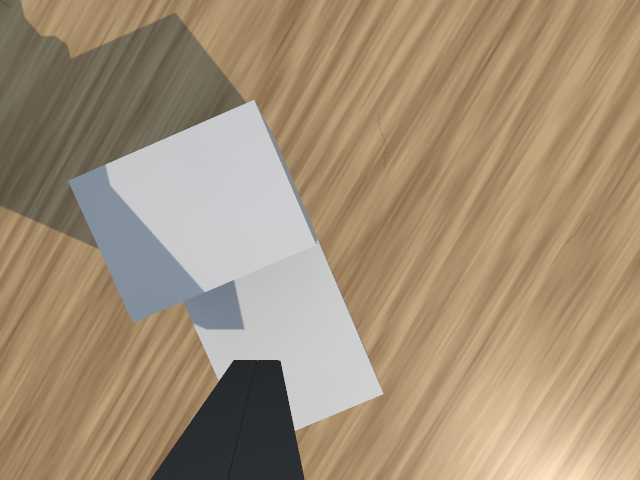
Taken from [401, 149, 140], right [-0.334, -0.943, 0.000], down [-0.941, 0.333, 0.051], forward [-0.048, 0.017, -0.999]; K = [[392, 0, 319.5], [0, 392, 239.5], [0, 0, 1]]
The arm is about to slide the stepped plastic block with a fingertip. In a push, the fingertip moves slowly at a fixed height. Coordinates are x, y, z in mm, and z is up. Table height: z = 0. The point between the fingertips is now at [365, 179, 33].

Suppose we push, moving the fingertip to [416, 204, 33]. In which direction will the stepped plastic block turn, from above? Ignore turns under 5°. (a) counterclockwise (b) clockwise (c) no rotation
b

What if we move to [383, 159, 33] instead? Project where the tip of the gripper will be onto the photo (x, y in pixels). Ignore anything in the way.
[305, 295]

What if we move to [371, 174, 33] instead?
[270, 353]
